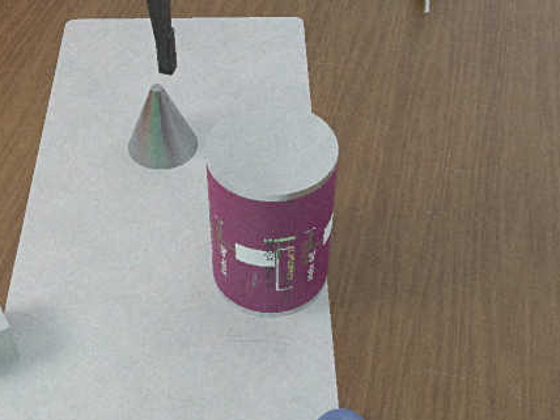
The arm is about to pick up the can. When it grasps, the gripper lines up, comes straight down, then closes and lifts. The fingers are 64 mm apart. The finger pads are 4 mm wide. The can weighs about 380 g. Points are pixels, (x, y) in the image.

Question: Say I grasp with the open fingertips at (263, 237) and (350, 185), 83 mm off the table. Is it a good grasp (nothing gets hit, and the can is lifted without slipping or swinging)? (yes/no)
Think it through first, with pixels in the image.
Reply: Way in: clear.
The fingers overlap it by 27 mm from their tips.
They meet a corner or a slope.
That's too steep for friction to hold.
Answer: no
